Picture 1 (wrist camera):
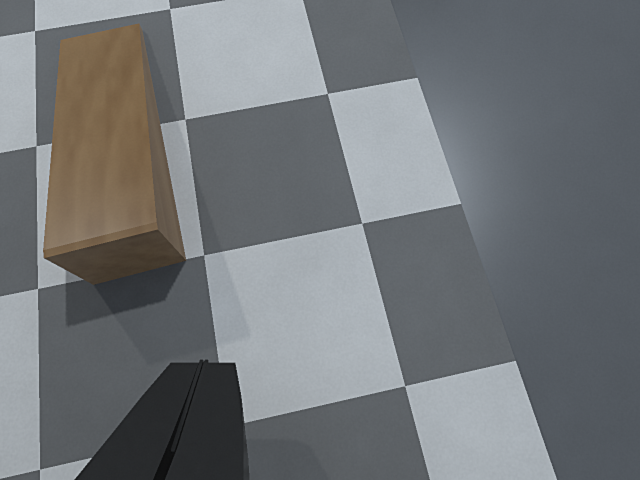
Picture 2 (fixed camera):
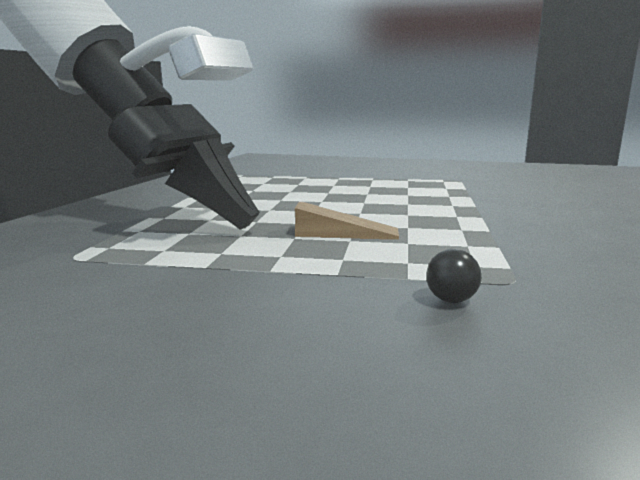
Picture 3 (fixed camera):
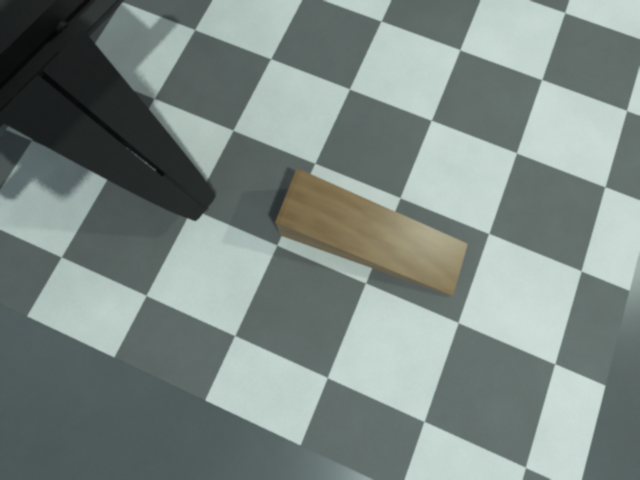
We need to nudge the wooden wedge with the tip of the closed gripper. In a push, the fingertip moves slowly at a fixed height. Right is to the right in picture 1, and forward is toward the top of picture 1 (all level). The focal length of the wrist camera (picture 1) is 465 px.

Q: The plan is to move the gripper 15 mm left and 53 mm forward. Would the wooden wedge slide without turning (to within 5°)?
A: No

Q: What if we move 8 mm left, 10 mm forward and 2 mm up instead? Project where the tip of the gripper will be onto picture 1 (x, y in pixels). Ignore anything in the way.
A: (175, 345)

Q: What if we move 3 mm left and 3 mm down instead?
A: (200, 387)
